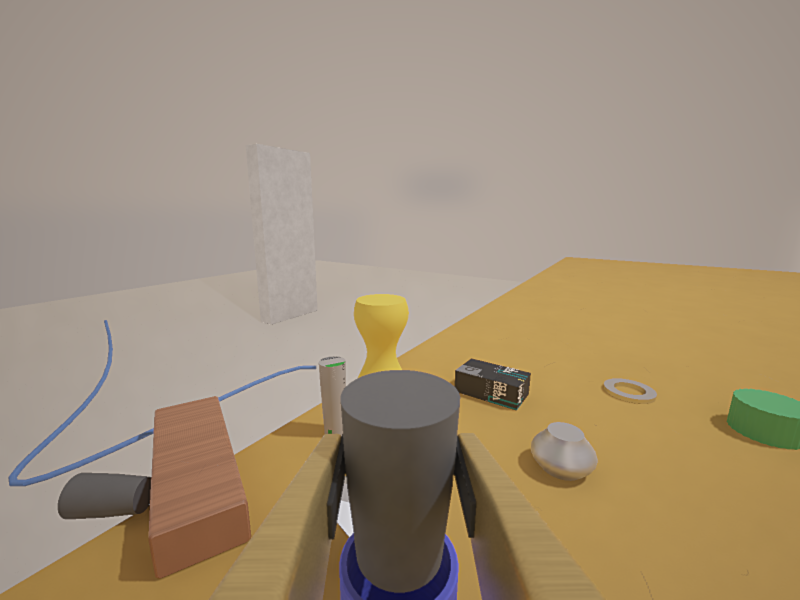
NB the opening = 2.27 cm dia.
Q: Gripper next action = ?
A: It's lined up and straight, so slide it straight in.
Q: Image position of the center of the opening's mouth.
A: (398,557)
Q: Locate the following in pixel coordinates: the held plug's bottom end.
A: (399,550)
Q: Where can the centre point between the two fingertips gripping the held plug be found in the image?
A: (399,447)
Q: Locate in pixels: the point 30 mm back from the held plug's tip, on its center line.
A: (400,427)
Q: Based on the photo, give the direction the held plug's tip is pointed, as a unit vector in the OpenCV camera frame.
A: [-0.01, 0.97, 0.24]
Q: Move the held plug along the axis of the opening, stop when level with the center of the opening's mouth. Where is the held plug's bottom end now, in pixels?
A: (399,557)
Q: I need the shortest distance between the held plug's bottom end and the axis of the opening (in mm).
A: 0 mm
